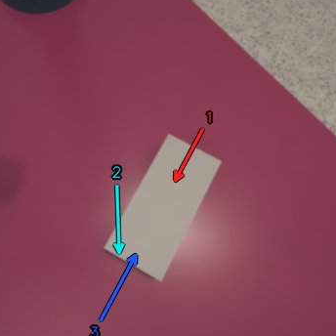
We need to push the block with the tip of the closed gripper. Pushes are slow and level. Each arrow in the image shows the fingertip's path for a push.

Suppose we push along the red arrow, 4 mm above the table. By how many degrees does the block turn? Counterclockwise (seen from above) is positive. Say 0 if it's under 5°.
0
